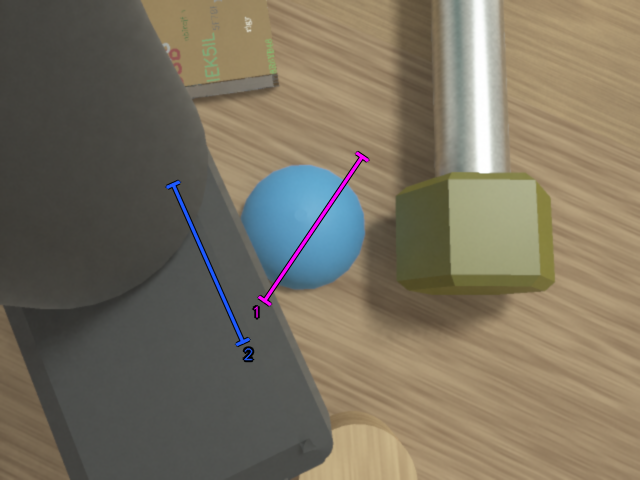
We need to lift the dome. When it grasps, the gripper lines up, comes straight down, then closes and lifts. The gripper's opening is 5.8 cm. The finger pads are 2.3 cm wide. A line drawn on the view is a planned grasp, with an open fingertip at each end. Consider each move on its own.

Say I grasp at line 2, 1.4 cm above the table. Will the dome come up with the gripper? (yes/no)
no

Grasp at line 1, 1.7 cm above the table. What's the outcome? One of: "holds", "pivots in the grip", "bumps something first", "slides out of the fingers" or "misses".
slides out of the fingers

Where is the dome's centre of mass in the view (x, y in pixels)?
[302, 223]
